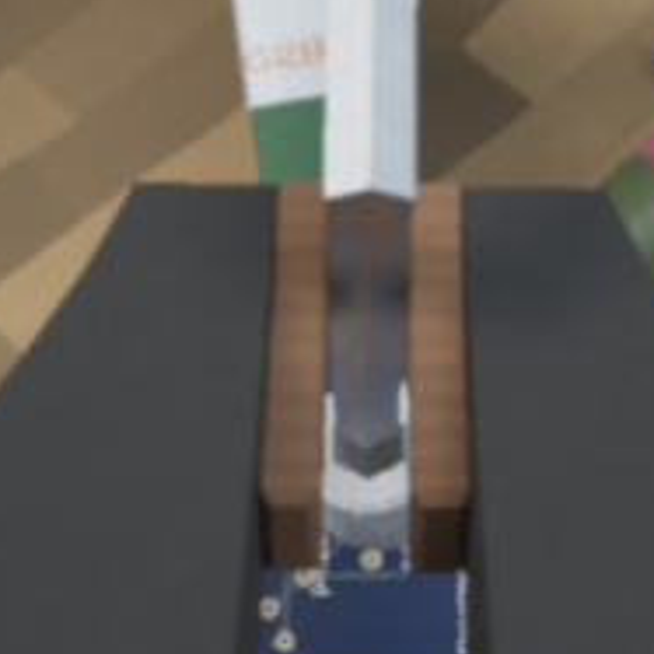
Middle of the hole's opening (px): (369,442)
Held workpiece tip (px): (366,414)
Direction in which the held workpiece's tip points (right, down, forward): [0.01, 0.37, 0.93]
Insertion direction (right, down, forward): [0.11, 0.48, 0.87]
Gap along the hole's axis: 2.3 mm
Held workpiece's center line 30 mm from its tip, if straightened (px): (292,85)
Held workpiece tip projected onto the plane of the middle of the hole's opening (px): (370,433)
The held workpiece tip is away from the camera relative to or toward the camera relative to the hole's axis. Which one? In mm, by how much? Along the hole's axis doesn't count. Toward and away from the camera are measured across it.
Away, 0.5 mm
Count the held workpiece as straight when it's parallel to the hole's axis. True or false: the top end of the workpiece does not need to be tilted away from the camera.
False
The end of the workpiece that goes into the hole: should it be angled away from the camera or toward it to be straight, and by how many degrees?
Toward the camera, 8°
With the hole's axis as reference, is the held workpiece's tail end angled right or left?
Right
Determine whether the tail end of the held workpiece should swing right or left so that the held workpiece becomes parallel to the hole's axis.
Left
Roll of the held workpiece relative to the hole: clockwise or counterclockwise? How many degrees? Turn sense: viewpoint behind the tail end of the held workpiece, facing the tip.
0°
